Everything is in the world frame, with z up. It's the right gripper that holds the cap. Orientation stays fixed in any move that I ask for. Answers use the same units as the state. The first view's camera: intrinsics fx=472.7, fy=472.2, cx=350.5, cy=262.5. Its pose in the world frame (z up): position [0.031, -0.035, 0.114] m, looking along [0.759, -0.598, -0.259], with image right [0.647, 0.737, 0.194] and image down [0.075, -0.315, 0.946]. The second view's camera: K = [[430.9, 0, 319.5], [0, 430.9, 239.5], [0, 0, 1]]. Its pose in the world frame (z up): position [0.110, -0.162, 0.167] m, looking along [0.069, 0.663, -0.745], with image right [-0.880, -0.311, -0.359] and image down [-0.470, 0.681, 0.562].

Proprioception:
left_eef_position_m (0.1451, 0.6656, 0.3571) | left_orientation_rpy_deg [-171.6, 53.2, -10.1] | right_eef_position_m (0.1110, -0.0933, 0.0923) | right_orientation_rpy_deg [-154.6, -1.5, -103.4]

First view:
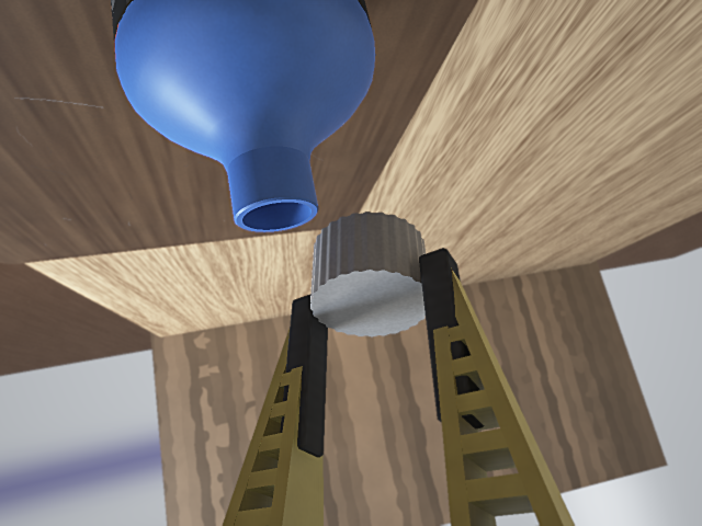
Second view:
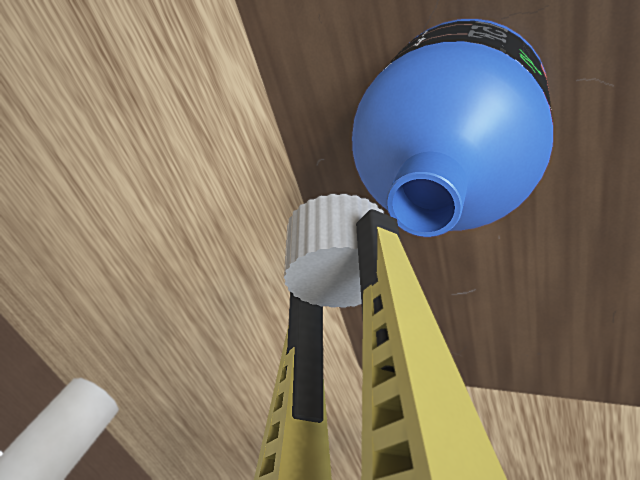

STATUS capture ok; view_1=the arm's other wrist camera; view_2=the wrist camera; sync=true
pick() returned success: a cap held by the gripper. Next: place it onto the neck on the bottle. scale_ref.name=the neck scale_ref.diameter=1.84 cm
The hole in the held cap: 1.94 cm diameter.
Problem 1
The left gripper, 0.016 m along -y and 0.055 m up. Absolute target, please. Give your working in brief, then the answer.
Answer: Now at (0.1451, 0.6656, 0.3571)
Move by (0.0000, -0.0160, 0.0550)
x: 0.1451 + 0.0000 = 0.1451
y: 0.6656 - 0.0160 = 0.6496
z: 0.3571 + 0.0550 = 0.4121
=> (0.1451, 0.6496, 0.4121)

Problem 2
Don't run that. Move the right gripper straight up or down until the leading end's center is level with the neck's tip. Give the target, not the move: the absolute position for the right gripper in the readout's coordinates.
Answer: (0.1110, -0.0933, 0.0823)
